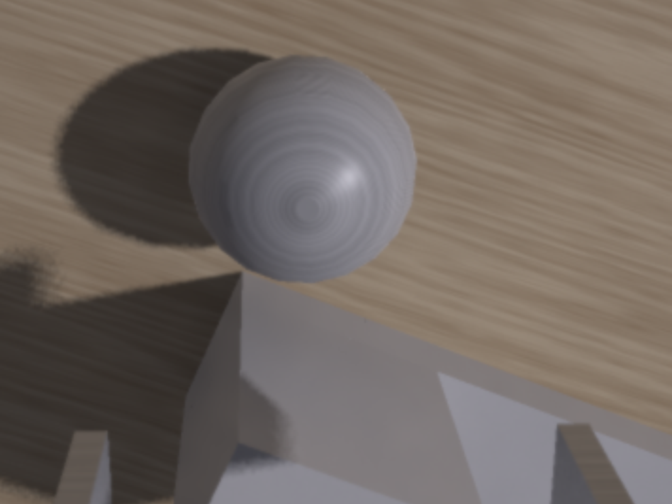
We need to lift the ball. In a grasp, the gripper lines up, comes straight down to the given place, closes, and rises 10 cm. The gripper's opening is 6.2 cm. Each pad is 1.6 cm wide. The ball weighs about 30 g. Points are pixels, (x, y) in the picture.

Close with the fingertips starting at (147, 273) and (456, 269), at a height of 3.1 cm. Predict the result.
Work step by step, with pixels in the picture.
Way in: clear.
The fingers overlap it by 1.2 cm from their tips.
They meet a corner or a slope.
That's too steep for friction to hold.
Answer: It slips out of the fingers as they lift.
